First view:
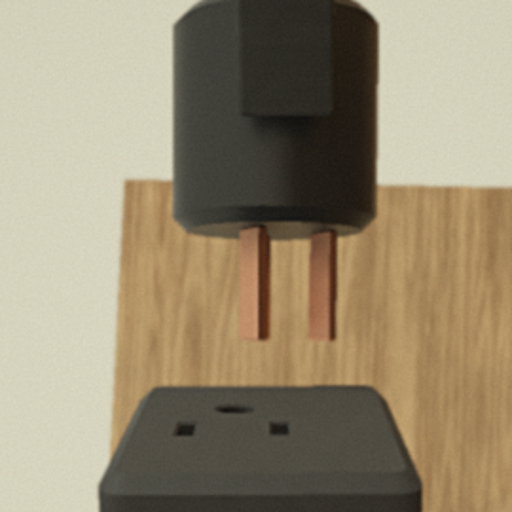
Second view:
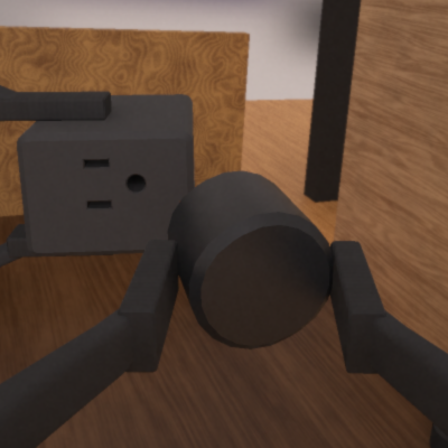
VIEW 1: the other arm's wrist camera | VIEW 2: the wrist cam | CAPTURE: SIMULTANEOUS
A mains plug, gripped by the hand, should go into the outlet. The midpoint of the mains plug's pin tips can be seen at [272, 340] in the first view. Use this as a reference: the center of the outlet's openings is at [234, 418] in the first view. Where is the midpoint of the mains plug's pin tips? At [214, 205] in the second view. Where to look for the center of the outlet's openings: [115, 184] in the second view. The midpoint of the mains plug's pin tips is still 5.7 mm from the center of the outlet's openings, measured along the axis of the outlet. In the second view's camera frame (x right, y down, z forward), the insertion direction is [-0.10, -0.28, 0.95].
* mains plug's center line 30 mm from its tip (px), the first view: [274, 155]
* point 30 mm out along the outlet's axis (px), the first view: [231, 199]
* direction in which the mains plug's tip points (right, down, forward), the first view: [-0.01, 1.00, 0.05]
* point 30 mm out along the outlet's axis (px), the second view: [102, 221]
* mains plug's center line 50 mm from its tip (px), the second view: [264, 282]
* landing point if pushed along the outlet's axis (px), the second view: [214, 198]
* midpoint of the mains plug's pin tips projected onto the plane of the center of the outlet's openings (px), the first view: [273, 375]

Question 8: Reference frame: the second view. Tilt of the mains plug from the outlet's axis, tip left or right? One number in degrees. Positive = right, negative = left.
-11

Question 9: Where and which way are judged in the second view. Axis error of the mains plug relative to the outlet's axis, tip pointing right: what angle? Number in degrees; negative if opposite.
-11

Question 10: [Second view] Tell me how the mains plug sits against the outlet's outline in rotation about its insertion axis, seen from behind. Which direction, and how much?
Counterclockwise, 28 degrees

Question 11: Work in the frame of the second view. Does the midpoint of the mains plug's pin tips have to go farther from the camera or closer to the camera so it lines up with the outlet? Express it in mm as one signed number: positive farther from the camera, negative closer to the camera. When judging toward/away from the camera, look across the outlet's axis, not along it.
-1

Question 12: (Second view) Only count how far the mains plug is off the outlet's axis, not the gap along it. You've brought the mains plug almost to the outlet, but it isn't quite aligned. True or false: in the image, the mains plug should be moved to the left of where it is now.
True
